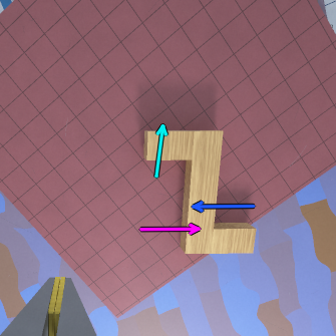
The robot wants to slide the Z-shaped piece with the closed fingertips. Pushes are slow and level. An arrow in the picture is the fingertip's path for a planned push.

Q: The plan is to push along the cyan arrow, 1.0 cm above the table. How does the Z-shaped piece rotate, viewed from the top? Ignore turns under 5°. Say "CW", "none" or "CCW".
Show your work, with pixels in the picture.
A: The push goes from (156, 176) to (163, 125).
In the picture, it goes mostly up.
The center of mass is at (199, 193).
The push's line passes left of the center of mass.
Pushing up, left of the center of mass, turns it clockwise.
Answer: CW
